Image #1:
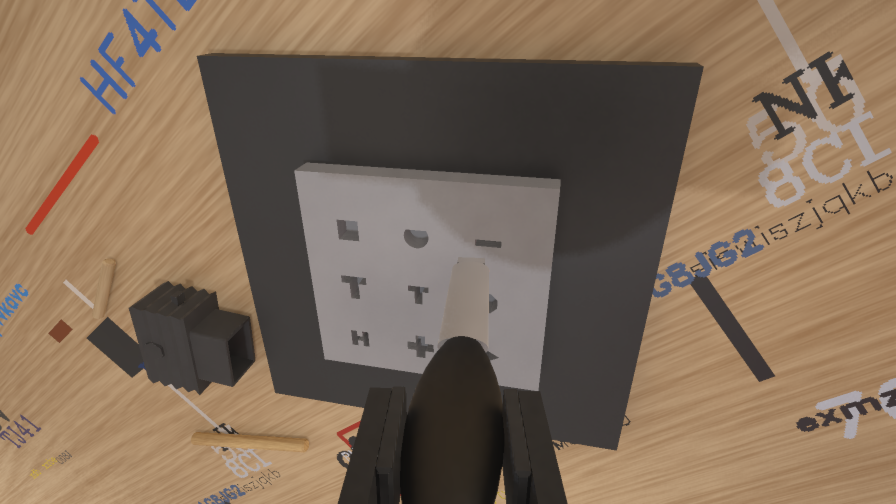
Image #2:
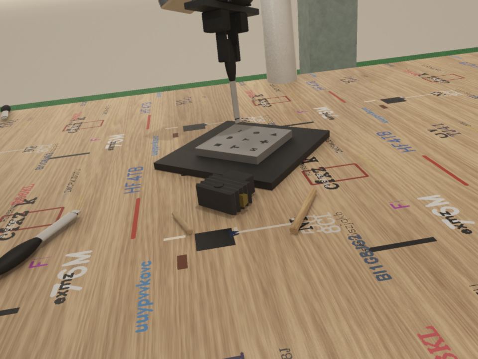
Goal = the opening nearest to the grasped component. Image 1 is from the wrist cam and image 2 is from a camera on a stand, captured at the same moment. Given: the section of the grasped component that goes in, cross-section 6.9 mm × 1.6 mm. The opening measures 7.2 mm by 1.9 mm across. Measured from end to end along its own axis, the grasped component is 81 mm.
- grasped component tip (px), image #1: x=471, y=260
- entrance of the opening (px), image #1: x=488, y=243
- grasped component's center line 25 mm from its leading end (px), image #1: x=467, y=305
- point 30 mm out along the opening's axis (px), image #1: x=468, y=304
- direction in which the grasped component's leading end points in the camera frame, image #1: [0.08, -0.36, 0.93]
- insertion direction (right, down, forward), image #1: [0.22, -0.46, 0.86]
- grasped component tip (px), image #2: x=237, y=122
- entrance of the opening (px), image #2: x=239, y=130
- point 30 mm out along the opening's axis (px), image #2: x=237, y=102
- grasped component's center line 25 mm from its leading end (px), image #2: x=234, y=97
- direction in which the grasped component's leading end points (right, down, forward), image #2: [0.12, 0.96, 0.25]
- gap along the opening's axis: 9.7 mm
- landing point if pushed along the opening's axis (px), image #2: x=238, y=131
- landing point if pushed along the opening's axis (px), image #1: x=477, y=243
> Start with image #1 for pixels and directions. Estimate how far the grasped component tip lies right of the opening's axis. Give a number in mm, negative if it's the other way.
-2.7
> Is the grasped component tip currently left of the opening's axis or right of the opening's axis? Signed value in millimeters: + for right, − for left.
-2.7
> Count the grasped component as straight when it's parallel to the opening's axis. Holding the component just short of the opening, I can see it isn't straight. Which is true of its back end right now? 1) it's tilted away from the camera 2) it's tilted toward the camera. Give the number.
2
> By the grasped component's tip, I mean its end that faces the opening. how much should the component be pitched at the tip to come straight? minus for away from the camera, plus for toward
+9°
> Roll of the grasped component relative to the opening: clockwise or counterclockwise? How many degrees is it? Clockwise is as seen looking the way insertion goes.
0°
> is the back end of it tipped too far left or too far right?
right
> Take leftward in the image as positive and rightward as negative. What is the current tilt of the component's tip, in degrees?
6°
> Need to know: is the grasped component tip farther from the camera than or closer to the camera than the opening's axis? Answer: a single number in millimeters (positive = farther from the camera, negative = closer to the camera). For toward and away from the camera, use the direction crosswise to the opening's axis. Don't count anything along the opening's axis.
1.0
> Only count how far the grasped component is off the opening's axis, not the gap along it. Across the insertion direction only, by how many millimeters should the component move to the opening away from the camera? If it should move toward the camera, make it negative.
-1.0 mm
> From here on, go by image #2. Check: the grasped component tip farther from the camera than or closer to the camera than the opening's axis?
closer
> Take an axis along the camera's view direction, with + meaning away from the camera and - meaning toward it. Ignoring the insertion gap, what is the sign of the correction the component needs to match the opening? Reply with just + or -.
+
